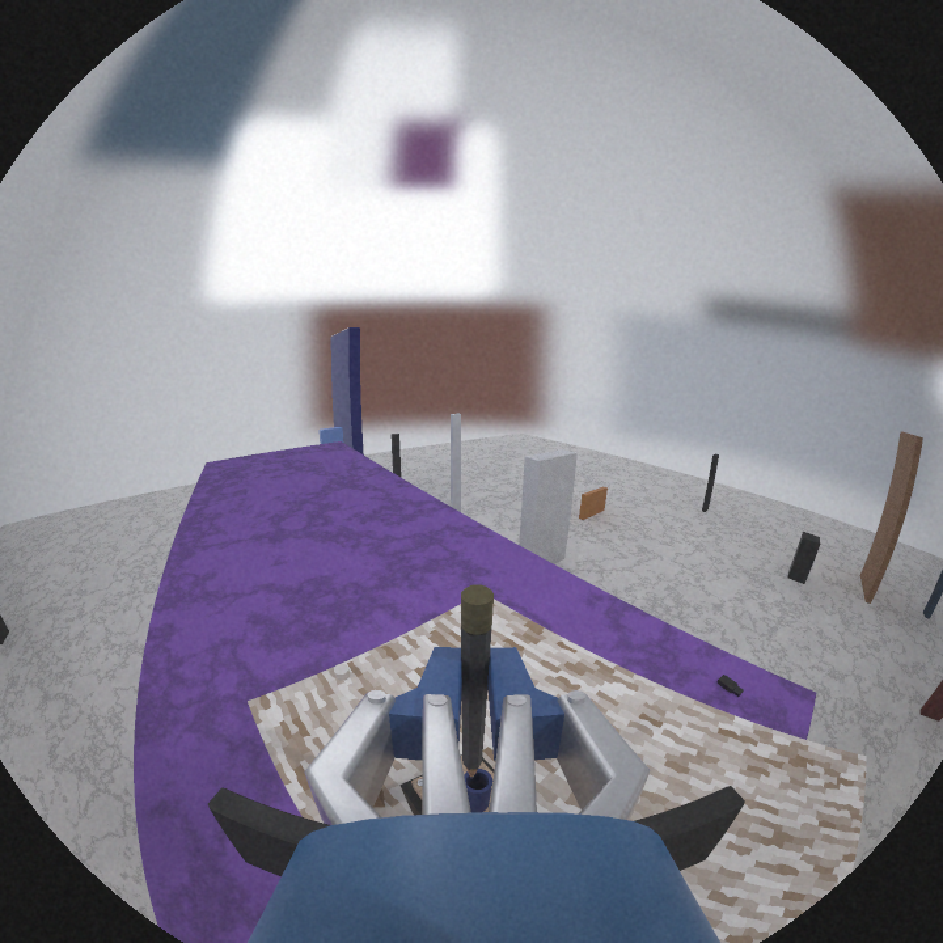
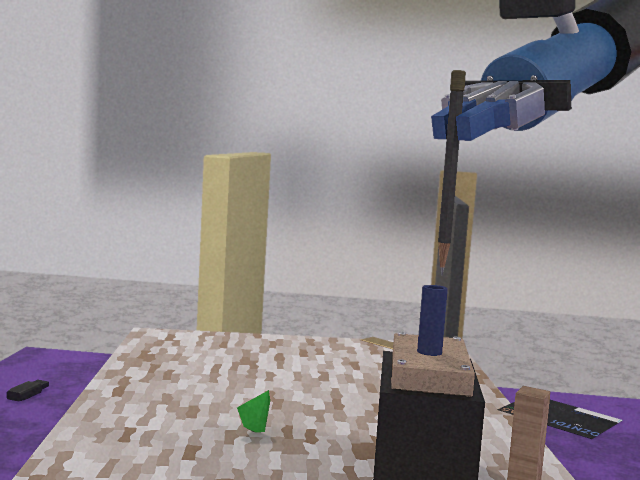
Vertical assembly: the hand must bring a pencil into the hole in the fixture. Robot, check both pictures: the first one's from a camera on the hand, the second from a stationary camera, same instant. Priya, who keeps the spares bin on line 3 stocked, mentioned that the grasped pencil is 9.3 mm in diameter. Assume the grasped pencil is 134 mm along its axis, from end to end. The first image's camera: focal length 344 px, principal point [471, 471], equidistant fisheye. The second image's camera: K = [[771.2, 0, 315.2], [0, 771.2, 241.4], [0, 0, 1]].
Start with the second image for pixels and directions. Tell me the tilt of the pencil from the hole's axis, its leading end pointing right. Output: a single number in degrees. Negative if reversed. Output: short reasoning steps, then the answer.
Leading end at [441, 275]
50 mm back along its center line: [447, 200]
If it were straight, that would be at [447, 200]
The difference has a component of 0.0 px left
At about 1.55 px/mm, that's 0.0 / 1.55 = 0.0 mm
Its rear end leans asin(0.0 / 50) = 0° that way
Final answer: 0

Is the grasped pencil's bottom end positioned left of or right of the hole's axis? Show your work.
Leading end at [441, 275], hole at [435, 287]
Gap along the axis ≈ 8.4 mm
Pushed straight in, it lands at [440, 287]
Its miss has a component of 5.6 px right
Scale that way ≈ 1.52 px/mm
Offset = 5.6 / 1.52 = 3.7 mm
Final answer: Right
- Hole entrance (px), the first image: [477, 780]
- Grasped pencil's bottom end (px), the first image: [471, 778]
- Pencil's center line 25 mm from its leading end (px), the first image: [472, 760]
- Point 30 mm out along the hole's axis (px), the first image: [478, 760]
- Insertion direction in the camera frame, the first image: [-0.01, 0.96, 0.29]
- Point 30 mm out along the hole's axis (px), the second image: [438, 242]
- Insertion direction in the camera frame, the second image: [-0.06, 0.99, 0.13]
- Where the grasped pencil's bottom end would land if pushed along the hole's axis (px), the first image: [471, 783]
